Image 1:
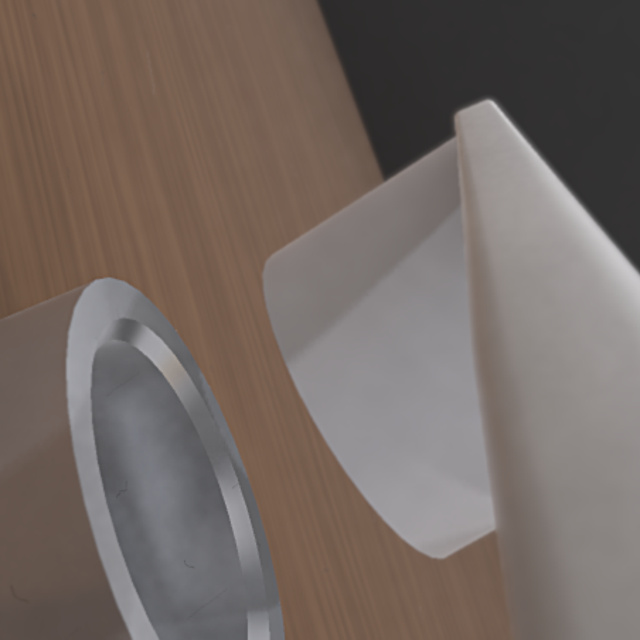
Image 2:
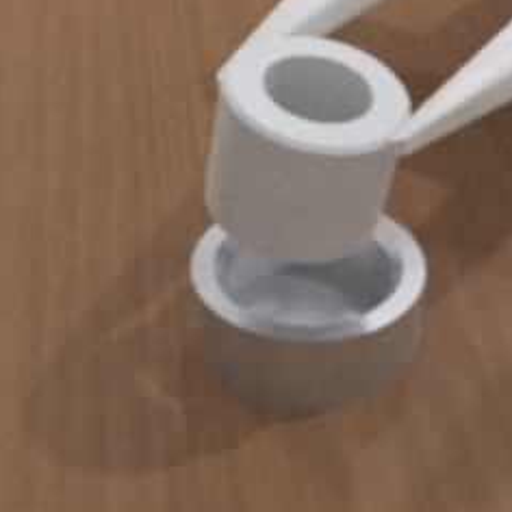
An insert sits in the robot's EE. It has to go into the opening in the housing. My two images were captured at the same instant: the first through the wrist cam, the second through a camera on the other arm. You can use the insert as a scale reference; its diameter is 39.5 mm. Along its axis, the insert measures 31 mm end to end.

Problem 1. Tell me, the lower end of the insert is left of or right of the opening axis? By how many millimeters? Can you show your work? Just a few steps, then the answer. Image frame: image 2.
Leading end at (293, 200), opening at (308, 263)
Gap along the axis ≈ 22.5 mm
Pushed straight in, it lands at (292, 279)
Its miss has a component of 16.1 px left
Scale that way ≈ 4.21 px/mm
Offset = 16.1 / 4.21 = 3.8 mm
=> left, 3.8 mm

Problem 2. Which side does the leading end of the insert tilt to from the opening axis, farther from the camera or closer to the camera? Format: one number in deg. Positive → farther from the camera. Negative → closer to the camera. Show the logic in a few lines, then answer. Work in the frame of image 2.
If it were straight, the insert would be seen about 55° from end-on
It's seen about 49° from end-on
Its back end leans 55 - 49 = 6° closer to the camera, so its leading end points farther from the camera
=> 6

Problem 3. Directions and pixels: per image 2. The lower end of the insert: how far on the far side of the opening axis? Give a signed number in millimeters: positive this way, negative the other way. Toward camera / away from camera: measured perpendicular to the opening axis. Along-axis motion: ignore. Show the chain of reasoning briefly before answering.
Image 2: leading end at (293, 200), opening at (308, 263)
Image 1: leading end at (361, 398), opening at (186, 505)
Let g be the gap along the axis, d the offset away from image 2's camera, and s the offset to the right in image 2
s ≈ -3.8 mm
In image 2 it looks 13.9 mm out along the axis: 0.79 g + 0.62 d + 0.01 s = 13.9
In image 1 it looks -4.4 mm across the axis (down is positive): 0.94 d - 0.35 s = -4.4
Solving: g = 22.4 mm, d = -6.1 mm
=> -6.1

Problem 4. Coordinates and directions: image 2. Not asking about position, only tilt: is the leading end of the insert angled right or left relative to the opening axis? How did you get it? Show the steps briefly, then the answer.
Leading end at (293, 200)
30 mm back along its center line: (317, 93)
If it were straight, that would be at (294, 82)
The difference has a component of 23.1 px right
At about 4.83 px/mm, that's 23.1 / 4.83 = 4.8 mm
Its back end leans asin(4.8 / 30) = 9° that way, so its leading end points left
=> left
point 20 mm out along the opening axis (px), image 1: (346, 445)
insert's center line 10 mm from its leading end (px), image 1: (432, 355)
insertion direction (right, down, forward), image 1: [-0.91, 0.39, 0.16]
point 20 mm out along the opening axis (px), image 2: (310, 194)
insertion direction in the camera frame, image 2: [-0.03, 0.81, 0.59]
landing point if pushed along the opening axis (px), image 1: (189, 463)
